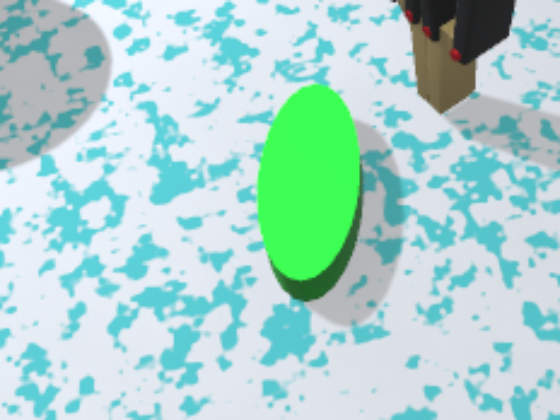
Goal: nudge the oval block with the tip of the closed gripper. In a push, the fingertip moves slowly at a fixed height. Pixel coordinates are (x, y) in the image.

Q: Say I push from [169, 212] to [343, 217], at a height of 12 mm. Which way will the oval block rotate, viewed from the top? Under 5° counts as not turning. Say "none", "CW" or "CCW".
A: CCW

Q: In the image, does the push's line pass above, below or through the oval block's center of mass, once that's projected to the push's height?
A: Below it

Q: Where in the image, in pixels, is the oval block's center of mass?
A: [311, 187]

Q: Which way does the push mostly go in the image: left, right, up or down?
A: right
